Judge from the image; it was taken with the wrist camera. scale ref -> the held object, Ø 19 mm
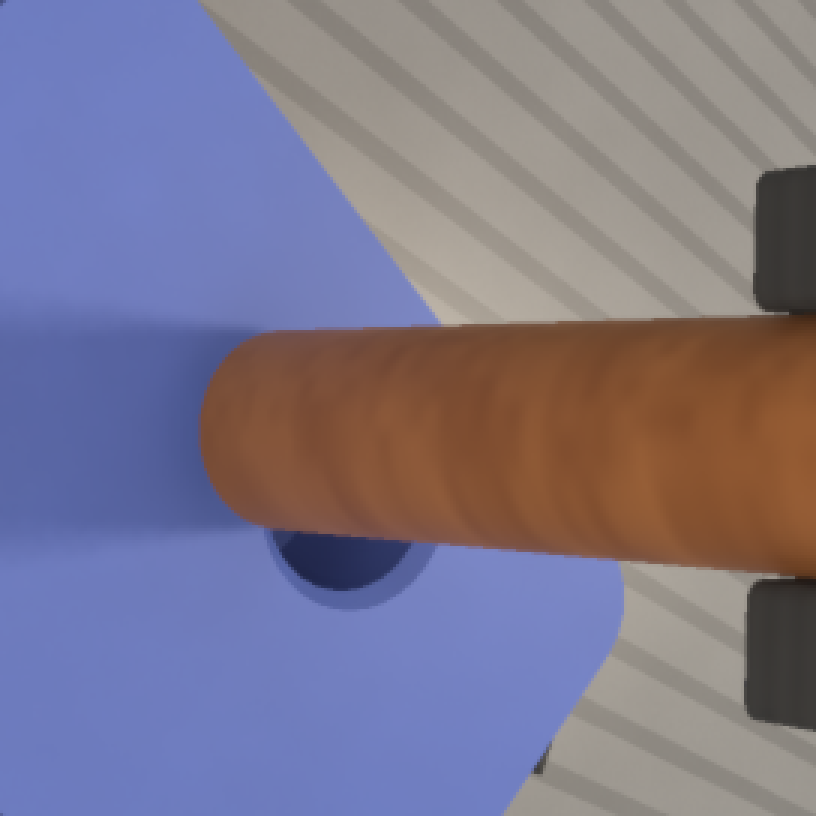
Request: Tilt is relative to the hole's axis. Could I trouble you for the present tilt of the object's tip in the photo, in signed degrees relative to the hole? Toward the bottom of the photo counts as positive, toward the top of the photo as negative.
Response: +2°

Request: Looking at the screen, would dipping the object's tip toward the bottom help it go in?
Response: No

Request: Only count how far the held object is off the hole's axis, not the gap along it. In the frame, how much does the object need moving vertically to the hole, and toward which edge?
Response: 6 mm, toward the bottom edge

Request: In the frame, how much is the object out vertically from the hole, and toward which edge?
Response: 6 mm, toward the top edge

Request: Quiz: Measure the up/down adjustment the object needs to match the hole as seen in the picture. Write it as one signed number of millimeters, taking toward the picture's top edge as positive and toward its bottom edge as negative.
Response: -6 mm

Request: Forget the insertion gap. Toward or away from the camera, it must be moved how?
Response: Away from the camera

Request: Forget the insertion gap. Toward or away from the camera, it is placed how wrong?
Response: Too much toward the camera

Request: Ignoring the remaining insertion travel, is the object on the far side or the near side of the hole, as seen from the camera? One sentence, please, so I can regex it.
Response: It is on the near side.

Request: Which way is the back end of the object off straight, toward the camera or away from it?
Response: Away from the camera, by 4°.
